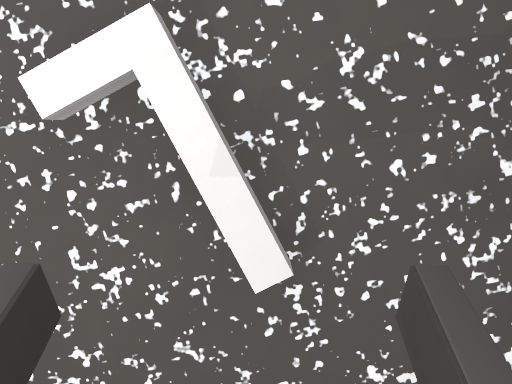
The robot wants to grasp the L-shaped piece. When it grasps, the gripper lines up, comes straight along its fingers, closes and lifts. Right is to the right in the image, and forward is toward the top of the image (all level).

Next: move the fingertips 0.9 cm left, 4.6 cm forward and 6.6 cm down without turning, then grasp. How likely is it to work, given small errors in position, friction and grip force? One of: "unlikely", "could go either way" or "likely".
unlikely

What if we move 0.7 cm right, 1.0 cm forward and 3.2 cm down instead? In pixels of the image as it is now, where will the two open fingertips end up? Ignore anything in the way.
[110, 233] and [392, 234]

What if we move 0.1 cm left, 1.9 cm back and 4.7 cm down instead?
[107, 289] and [357, 290]

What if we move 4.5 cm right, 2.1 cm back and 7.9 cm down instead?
[220, 267] and [432, 268]

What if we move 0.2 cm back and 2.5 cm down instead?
[86, 268] and [378, 269]
